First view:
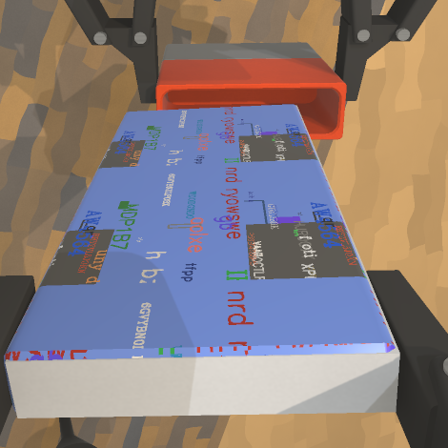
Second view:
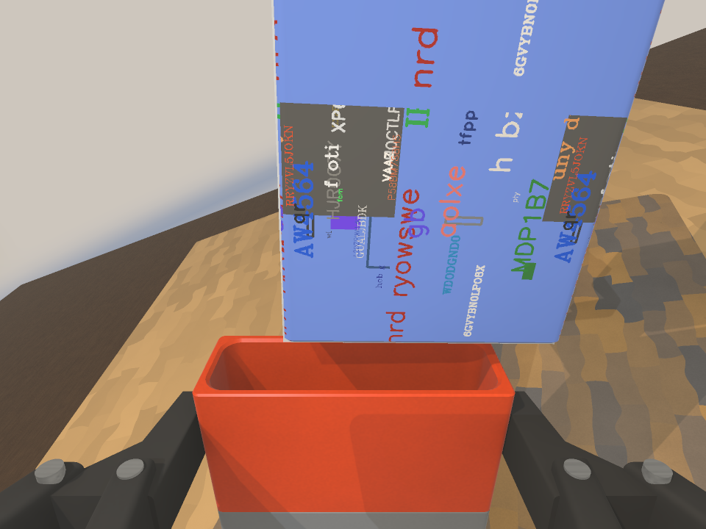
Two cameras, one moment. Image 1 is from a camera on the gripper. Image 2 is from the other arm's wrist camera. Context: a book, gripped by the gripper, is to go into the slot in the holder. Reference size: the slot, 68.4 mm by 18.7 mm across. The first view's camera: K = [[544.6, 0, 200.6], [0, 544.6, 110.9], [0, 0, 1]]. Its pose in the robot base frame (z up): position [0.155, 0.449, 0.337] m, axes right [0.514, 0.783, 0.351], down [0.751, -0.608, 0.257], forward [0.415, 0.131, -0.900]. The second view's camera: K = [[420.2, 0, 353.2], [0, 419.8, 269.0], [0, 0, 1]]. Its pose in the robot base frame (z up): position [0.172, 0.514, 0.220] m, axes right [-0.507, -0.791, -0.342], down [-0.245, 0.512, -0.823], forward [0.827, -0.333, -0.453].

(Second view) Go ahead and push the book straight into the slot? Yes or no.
No. Swing the book's rear end 2.6° to the left, pivoting on its tip. Twist it 2.9° clockwise, as seen from its rear end. Shift the book 15.5 mm to the left and 2.6 mm nearer to the camera. Then guide it straight in.
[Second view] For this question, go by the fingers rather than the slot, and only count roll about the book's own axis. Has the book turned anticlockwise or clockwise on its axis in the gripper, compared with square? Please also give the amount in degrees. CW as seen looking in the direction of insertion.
Anticlockwise, 2.9°
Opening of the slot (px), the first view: (250, 113)
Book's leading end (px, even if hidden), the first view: (211, 124)
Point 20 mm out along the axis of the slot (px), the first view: (256, 131)
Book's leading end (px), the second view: (418, 328)
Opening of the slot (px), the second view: (353, 361)
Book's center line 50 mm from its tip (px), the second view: (448, 106)
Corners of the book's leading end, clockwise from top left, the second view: (290, 313), (534, 316), (556, 343), (285, 342)
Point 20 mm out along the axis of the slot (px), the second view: (353, 291)
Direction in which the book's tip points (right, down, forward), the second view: [-0.04, 0.90, 0.44]
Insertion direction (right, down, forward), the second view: [0.00, 0.90, 0.44]
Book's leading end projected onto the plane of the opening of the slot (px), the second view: (416, 359)
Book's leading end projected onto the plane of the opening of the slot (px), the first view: (210, 116)
